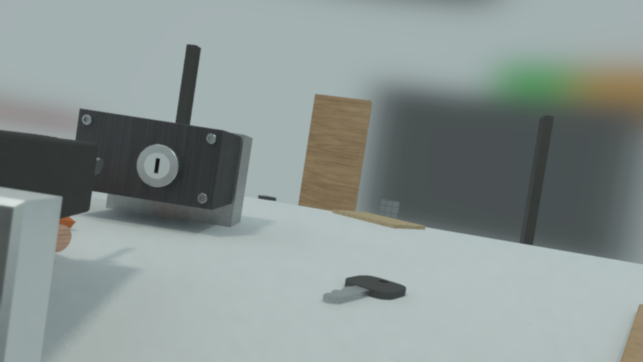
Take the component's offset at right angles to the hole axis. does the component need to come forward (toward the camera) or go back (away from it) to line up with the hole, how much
back, 1.7 mm
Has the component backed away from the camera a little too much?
No
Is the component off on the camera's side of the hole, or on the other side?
the camera's side
